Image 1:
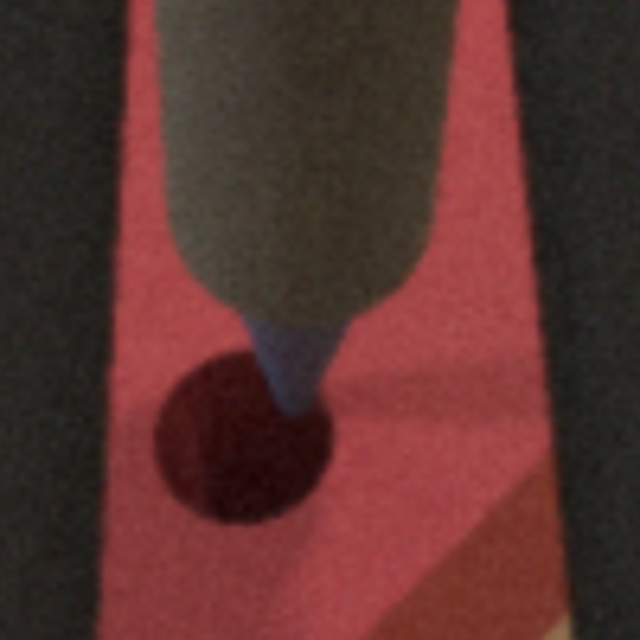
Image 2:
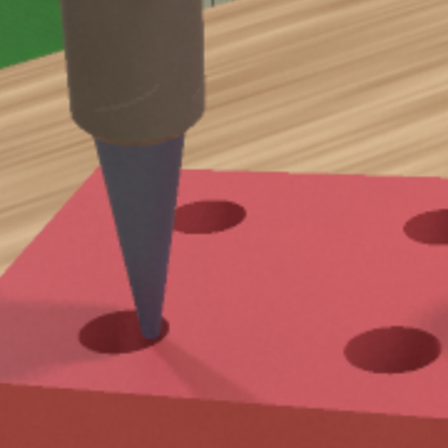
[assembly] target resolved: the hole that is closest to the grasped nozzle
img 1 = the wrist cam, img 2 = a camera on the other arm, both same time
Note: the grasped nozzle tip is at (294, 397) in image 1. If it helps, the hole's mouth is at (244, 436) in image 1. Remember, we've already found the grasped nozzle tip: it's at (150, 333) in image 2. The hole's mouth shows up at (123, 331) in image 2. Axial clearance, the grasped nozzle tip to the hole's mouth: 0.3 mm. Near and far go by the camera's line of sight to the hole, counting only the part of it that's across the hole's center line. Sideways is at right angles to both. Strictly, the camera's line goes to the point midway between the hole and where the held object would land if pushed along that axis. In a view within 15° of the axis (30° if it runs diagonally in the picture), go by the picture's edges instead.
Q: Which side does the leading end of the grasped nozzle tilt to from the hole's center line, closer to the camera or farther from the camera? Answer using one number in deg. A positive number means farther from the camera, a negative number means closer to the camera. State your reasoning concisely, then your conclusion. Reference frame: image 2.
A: If it were straight, the grasped nozzle would be seen about 63° from end-on
It's seen about 55° from end-on
Its tail end leans 63 - 55 = 8° closer to the camera, so its leading end points farther from the camera
So: +8
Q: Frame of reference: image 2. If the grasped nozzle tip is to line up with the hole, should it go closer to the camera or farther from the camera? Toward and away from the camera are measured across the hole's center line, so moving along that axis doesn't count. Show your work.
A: Image 2: leading end at (150, 333), hole at (123, 331)
Image 1: leading end at (294, 397), hole at (244, 436)
Let g be the gap along the axis, d the offset away from image 2's camera, and s the offset to the right in image 2
s ≈ 3.0 mm
In image 2 it looks -0.6 mm out along the axis: 0.89 g + 0.45 d = -0.6
In image 1 it looks 3.5 mm across the axis (right is positive): -0.69 d + 0.72 s = 3.5
Solving: g = 0.3 mm, d = -1.9 mm
So: Farther
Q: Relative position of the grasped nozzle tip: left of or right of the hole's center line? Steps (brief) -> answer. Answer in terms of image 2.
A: Leading end at (150, 333), hole at (123, 331)
Gap along the axis ≈ 0.3 mm
Pushed straight in, it lands at (151, 336)
Its miss has a component of 26.6 px right
Scale that way ≈ 8.81 px/mm
Offset = 26.6 / 8.81 = 3.0 mm
So: Right
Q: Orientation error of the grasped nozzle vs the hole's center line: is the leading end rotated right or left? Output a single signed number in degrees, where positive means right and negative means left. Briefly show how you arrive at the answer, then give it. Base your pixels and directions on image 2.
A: Leading end at (150, 333)
30 mm back along its center line: (136, 79)
If it were straight, that would be at (116, 64)
The difference has a component of 16.7 px right
At about 10.07 px/mm, that's 16.7 / 10.07 = 1.7 mm
Its tail end leans asin(1.7 / 30) = 3° that way, so its leading end points left
So: -3
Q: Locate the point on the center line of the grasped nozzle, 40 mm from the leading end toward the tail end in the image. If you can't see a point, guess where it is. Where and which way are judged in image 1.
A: (304, 85)
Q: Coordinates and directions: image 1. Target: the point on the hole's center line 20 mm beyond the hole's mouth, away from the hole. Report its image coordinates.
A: (183, 299)
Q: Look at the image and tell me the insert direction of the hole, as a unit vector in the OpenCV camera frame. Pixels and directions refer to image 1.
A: [0.15, 0.53, 0.83]
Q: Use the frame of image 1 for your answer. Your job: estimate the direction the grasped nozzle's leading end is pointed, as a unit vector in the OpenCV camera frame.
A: [0.00, 0.53, 0.85]
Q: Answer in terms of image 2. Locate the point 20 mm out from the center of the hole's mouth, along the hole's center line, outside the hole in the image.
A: (99, 160)
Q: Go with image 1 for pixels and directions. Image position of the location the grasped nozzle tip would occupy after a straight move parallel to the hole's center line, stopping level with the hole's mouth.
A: (295, 399)
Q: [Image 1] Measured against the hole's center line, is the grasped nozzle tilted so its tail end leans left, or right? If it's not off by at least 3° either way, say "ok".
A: Right
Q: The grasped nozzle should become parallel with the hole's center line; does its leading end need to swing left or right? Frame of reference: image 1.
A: Right
